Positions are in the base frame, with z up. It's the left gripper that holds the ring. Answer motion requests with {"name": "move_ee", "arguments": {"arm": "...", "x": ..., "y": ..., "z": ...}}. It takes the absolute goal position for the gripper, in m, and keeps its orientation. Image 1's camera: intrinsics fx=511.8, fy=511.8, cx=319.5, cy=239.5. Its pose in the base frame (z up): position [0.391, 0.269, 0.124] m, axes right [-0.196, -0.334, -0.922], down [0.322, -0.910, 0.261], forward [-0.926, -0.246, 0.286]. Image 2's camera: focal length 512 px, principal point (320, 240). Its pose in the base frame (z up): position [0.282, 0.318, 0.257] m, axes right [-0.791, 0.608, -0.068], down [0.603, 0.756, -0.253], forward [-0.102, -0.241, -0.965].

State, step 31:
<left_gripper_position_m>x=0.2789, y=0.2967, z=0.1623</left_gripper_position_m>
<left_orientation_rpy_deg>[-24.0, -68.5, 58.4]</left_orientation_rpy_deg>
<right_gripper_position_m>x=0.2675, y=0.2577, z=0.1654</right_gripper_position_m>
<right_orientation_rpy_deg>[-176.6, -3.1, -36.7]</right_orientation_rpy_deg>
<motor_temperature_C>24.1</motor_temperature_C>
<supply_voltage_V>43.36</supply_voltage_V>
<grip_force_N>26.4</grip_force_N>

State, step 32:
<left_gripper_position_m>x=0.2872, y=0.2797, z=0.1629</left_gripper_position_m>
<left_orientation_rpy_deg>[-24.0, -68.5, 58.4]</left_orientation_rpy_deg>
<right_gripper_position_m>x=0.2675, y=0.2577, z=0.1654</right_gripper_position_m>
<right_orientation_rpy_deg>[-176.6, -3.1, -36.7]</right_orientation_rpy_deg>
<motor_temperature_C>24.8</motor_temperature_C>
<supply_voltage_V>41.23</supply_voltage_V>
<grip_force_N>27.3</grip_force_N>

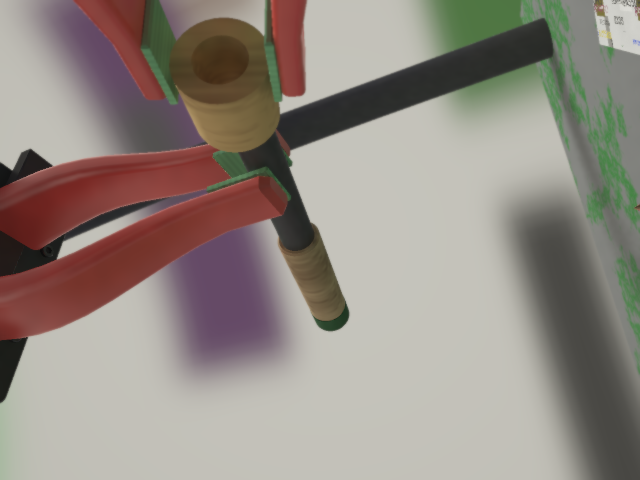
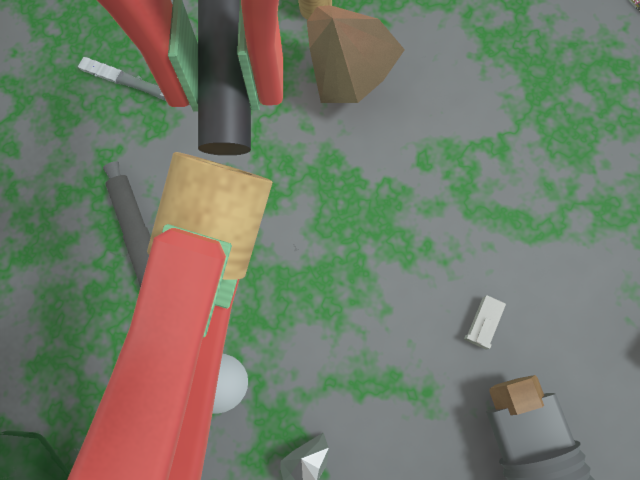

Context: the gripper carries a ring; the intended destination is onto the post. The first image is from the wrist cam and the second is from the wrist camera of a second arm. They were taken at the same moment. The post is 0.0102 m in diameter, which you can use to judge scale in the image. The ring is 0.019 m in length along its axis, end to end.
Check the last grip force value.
27.3 N

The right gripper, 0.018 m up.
{"name": "move_ee", "arguments": {"arm": "right", "x": 0.2675, "y": 0.2577, "z": 0.1834}}

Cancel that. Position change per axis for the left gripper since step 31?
x=0.0083, y=-0.0170, z=0.0006
